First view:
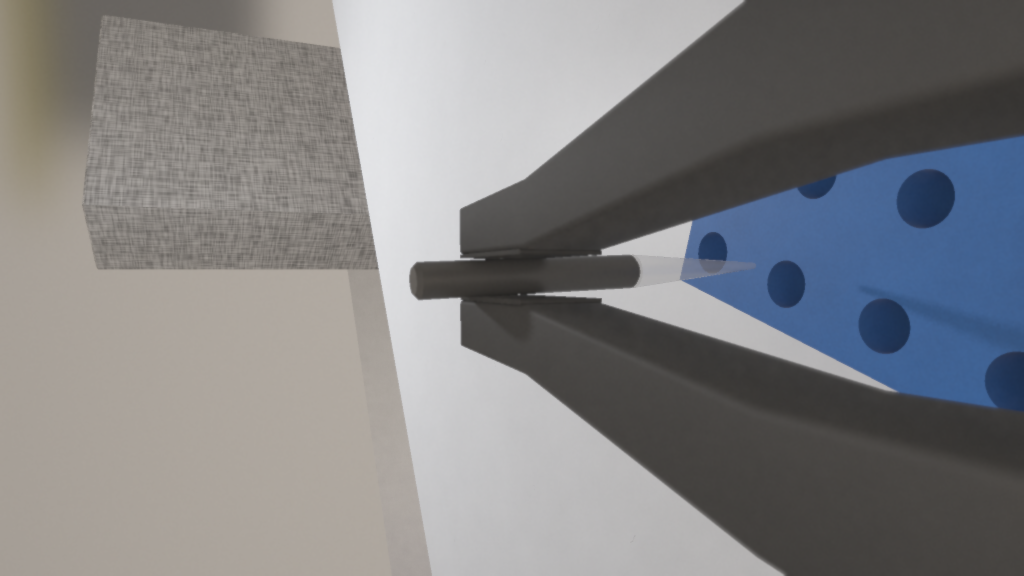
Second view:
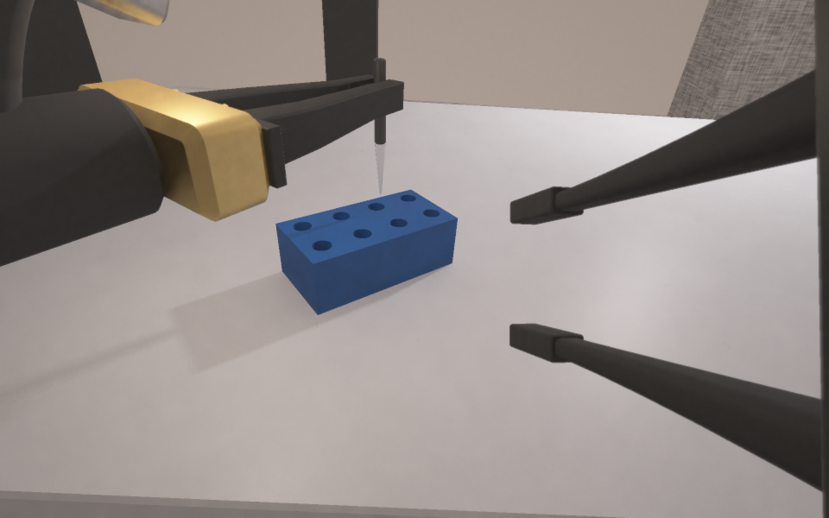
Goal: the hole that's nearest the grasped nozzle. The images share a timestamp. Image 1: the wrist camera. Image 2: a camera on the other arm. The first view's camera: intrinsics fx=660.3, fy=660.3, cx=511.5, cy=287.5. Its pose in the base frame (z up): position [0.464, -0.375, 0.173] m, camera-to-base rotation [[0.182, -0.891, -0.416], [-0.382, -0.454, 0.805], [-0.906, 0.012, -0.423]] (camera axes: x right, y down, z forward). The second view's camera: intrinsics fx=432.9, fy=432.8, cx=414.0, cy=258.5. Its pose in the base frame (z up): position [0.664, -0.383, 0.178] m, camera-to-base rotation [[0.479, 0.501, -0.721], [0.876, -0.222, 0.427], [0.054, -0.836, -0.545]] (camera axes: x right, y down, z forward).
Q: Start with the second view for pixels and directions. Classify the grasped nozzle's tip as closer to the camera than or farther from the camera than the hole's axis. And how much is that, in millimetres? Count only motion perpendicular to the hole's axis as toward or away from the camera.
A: Closer, 4 mm
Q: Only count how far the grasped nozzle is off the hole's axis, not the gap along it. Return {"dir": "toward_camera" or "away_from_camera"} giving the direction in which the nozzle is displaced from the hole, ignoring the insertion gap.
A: {"dir": "toward_camera"}
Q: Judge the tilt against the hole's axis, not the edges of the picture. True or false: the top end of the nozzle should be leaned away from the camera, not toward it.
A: False
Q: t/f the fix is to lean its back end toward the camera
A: true
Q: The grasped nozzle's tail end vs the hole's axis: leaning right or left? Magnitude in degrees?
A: Left, 1°
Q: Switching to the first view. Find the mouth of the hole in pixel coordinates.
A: (785, 284)
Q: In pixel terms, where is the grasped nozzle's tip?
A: (753, 265)
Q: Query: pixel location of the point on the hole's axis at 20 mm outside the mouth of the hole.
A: (725, 285)
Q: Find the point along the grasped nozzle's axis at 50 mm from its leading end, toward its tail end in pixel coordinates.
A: (576, 273)
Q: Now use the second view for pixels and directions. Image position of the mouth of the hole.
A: (376, 206)
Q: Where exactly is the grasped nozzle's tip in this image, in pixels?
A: (380, 193)
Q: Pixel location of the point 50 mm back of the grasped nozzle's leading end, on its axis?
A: (380, 120)
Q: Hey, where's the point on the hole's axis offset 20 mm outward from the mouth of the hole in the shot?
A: (376, 180)
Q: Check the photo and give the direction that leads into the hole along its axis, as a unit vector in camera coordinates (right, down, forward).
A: [-0.05, 0.84, 0.55]
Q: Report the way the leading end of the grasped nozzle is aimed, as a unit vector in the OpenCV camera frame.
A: [-0.03, 0.86, 0.51]
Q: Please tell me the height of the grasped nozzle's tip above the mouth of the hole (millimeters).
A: 12 mm
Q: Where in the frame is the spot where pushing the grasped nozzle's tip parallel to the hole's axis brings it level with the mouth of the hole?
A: (380, 209)
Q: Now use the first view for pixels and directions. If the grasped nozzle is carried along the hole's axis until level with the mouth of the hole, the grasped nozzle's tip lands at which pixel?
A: (789, 265)
